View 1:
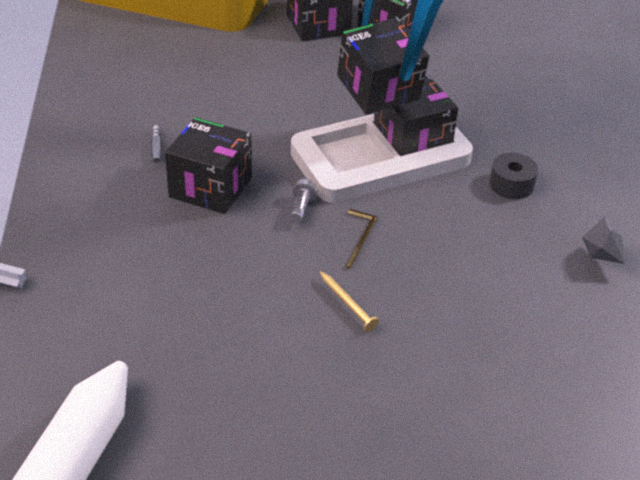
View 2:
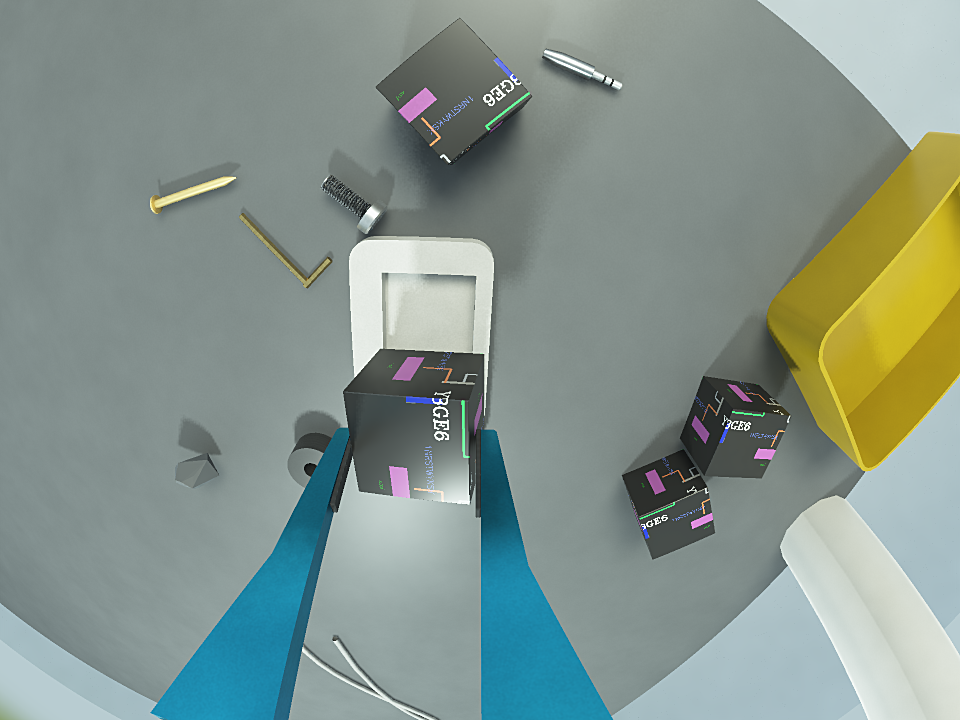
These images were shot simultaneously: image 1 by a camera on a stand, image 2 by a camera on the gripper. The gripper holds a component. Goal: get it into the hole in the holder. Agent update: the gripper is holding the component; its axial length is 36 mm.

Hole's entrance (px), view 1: (352, 147)
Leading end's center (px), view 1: (378, 87)
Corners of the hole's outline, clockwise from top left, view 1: (310, 136), (366, 122), (394, 158), (337, 173)
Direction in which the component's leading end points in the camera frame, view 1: [-0.09, 0.63, 0.77]
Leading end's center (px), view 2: (433, 398)
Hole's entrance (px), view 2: (427, 319)
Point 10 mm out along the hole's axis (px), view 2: (425, 326)
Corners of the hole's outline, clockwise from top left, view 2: (381, 272), (476, 275), (472, 363), (383, 359)
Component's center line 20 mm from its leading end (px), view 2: (420, 425)
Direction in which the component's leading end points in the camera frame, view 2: [0.14, -0.39, 0.91]
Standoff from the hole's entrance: 37.7 mm
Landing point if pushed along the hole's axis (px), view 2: (440, 358)
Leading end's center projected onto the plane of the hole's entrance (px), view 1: (374, 135)

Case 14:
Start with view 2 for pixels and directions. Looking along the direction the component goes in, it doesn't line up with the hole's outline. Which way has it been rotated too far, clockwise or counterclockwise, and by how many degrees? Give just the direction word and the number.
counterclockwise 3

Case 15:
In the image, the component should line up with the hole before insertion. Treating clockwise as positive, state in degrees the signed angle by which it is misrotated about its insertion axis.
-3°

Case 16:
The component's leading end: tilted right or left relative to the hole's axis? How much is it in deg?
8 degrees right

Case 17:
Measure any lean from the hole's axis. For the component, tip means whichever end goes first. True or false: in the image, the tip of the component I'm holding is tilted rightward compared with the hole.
True

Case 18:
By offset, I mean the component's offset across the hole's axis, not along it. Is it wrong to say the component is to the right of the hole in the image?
No

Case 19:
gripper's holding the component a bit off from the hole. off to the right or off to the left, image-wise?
to the right

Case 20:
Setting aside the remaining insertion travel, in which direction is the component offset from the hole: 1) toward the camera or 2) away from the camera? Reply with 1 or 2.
2
